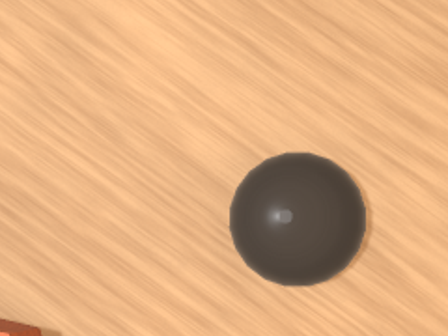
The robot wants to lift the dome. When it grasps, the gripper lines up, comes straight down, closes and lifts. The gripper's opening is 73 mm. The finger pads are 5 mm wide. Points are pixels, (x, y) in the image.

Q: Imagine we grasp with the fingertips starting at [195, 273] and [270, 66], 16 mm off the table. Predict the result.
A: The fingers miss it, and close on air.
